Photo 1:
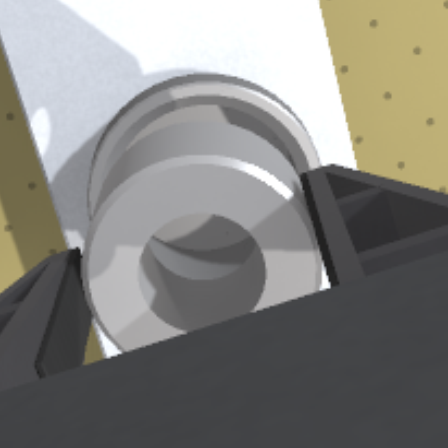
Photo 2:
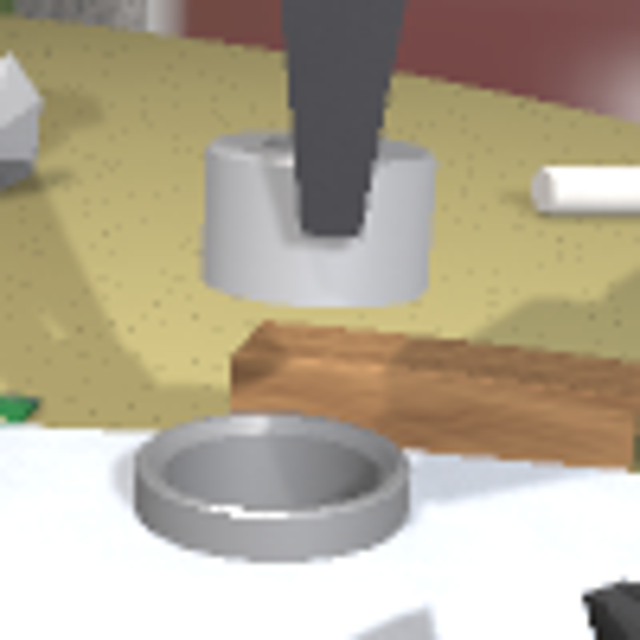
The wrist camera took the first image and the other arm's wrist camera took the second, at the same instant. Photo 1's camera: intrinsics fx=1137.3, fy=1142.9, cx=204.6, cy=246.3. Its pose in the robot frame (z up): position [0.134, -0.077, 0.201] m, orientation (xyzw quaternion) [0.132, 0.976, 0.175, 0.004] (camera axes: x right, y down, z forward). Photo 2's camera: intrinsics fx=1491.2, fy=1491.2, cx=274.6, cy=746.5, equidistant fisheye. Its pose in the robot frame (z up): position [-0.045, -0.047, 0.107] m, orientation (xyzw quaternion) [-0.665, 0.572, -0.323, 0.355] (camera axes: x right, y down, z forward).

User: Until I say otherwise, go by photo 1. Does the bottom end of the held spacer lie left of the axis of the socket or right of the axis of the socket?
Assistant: left

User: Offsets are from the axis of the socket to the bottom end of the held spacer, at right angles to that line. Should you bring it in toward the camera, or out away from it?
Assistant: Out away from it

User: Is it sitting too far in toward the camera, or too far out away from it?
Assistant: Too far in toward the camera
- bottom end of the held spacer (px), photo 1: (202,226)
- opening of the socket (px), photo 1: (207,201)
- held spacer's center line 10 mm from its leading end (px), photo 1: (202,252)
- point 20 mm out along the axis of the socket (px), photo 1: (212,245)
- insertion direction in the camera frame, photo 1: [-0.04, -0.34, 0.94]
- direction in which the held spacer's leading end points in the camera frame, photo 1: [0.00, -0.33, 0.94]
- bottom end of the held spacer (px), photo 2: (314,280)
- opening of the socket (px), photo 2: (272,458)
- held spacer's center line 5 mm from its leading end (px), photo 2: (316,243)
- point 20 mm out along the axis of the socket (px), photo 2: (276,316)
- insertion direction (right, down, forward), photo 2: [-0.02, 0.84, 0.54]
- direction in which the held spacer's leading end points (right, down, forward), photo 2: [-0.05, 0.86, 0.51]
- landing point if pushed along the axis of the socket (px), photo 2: (308,459)
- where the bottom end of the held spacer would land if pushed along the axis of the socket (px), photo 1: (196,173)
